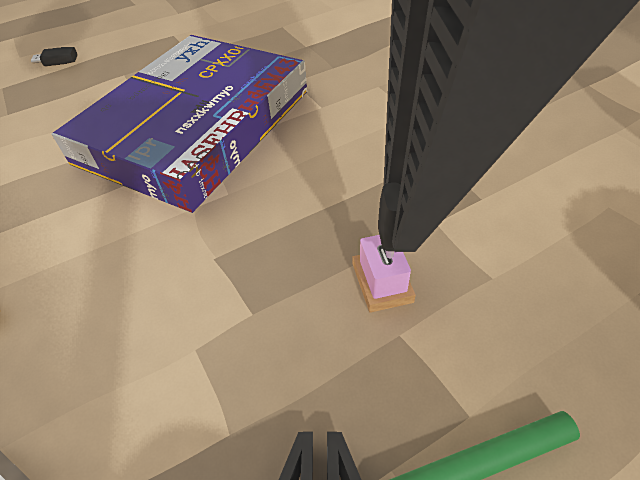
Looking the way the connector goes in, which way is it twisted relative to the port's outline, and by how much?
Clockwise, 8°

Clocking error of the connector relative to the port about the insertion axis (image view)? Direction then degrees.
CW 8 deg

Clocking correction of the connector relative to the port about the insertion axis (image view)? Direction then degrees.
CCW 8 deg

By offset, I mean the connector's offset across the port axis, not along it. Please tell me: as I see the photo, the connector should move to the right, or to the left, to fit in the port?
To the left

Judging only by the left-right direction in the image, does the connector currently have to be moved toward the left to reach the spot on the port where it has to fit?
Yes
